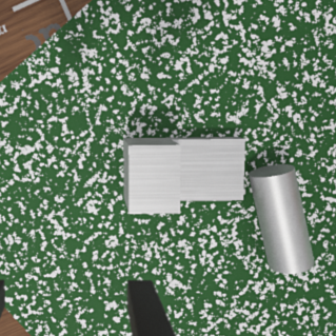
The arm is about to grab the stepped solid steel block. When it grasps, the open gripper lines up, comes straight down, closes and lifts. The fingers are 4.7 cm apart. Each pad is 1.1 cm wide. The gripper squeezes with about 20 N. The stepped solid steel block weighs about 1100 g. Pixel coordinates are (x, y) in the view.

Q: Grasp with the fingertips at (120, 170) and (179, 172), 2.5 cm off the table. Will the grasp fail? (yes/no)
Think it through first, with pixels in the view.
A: Way in: clear.
The fingers overlap it by 2.6 cm from their tips.
Width at the pads: 3.7 cm
Once gripped, the pads press on it head-on.
Weight: about 1100 g
Center of mass: (168, 171), 1.5 cm horizontally from the middle of where it's gripped
The pads can hold that.
Answer: no
